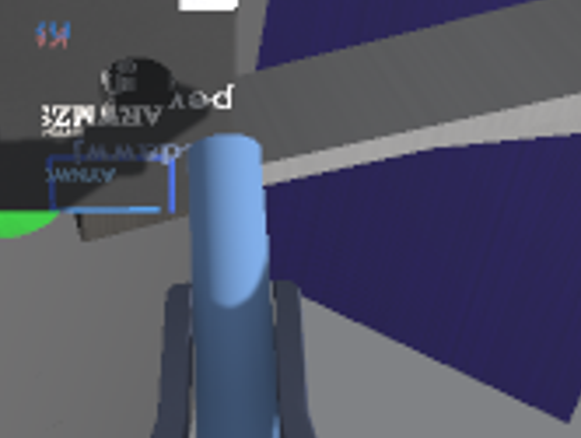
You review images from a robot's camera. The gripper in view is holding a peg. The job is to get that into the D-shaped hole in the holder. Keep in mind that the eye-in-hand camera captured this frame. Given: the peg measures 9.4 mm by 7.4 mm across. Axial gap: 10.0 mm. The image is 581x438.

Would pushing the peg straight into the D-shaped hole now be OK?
No. Swing the peg's rear end 4 degrees left and 20 degrees to the near side, pivoting on its tip. Shift the peg 11.7 mm left and 1.0 mm to the near side. Then slide it straight in.
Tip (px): (223, 151)
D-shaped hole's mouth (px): (137, 88)
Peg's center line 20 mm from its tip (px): (232, 317)
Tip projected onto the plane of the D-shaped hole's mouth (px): (223, 96)
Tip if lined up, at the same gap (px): (132, 143)
